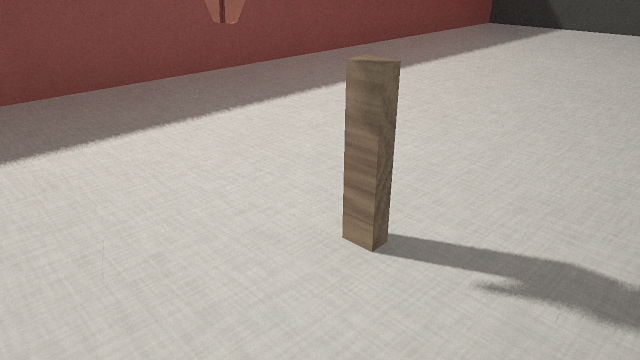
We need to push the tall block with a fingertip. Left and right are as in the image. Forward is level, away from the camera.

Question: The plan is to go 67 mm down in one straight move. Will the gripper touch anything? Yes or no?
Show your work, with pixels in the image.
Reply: Path of the gripper's tip: [225, 23] to [235, 135]
Height above the table: 145 mm to 78 mm
Nothing is in the way.
Answer: No
